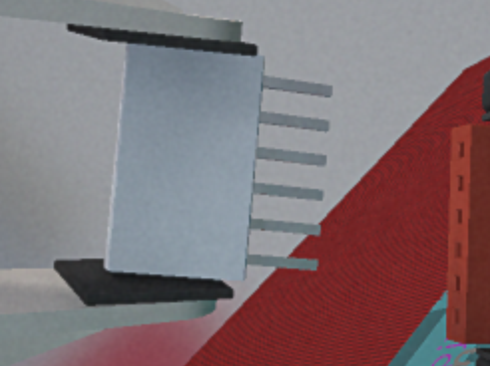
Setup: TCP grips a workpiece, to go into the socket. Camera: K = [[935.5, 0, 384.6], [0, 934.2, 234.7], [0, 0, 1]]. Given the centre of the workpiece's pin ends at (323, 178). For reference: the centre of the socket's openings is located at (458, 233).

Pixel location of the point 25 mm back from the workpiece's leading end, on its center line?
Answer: (147, 157)
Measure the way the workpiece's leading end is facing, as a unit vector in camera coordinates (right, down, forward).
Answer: [0.94, 0.09, 0.32]
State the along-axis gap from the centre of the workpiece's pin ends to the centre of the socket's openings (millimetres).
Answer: 21.4 mm
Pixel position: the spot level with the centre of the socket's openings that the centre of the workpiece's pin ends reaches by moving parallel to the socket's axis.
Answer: (459, 184)
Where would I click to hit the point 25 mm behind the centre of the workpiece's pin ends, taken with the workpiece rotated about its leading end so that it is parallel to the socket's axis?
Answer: (146, 170)
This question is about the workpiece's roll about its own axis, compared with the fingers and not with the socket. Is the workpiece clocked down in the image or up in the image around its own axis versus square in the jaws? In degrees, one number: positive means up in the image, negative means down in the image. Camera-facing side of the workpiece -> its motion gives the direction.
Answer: 14.3
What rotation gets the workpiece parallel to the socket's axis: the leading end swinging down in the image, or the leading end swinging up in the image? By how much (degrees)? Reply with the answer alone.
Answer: up, 3.9°
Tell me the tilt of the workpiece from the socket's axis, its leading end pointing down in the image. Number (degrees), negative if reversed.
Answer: 3.9
